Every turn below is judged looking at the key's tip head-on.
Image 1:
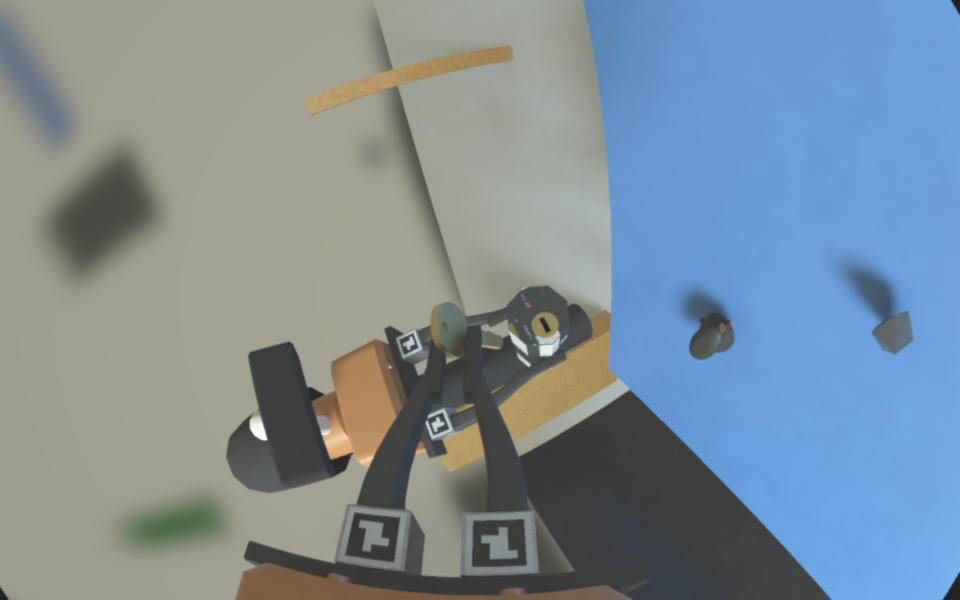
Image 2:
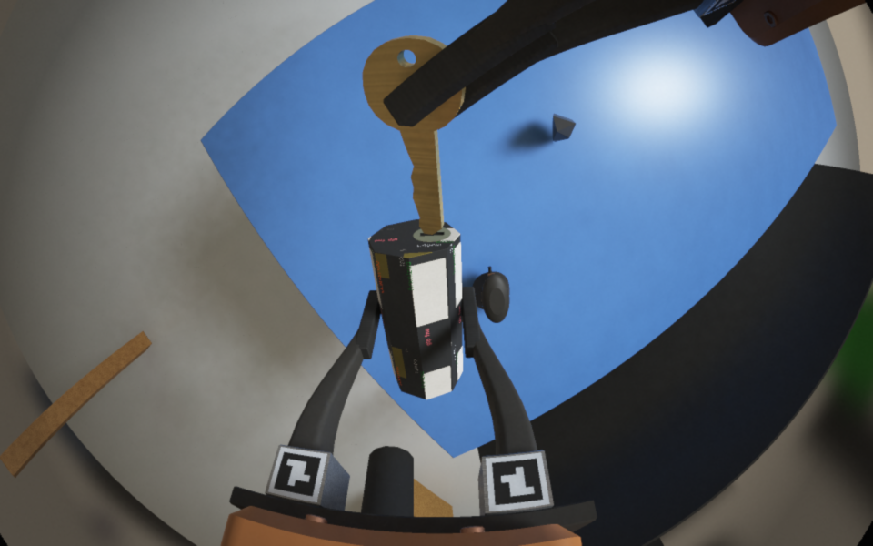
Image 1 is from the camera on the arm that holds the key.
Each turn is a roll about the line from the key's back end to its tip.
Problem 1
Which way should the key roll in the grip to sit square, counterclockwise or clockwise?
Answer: Counterclockwise
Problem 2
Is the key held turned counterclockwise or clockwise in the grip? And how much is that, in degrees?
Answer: 8 deg clockwise
